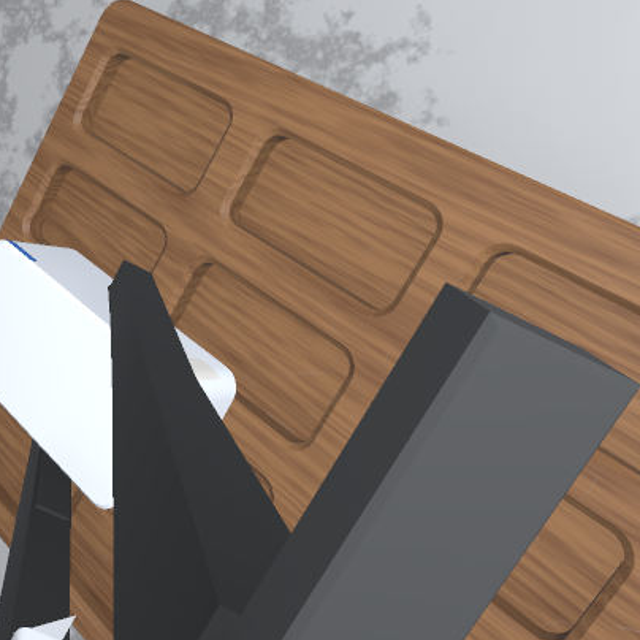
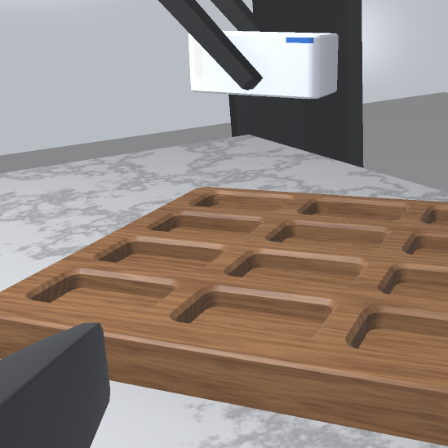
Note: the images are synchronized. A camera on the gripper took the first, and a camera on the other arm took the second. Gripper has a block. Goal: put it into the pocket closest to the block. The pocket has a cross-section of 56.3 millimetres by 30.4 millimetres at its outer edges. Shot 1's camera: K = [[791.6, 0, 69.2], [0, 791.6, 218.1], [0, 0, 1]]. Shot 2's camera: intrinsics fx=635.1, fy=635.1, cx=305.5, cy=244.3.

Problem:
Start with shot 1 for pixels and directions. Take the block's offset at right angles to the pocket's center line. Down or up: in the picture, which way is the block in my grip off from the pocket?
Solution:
down
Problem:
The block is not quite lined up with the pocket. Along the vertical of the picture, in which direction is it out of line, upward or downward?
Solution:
Downward
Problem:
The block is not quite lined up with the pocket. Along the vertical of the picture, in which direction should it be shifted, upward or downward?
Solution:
Upward
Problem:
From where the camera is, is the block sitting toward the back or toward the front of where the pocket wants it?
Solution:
front
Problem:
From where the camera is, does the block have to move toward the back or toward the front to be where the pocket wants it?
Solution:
back
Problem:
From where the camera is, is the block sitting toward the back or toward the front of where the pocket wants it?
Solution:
front
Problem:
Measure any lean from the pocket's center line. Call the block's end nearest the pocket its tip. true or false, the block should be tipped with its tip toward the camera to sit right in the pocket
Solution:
false
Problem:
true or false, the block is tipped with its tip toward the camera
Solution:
true
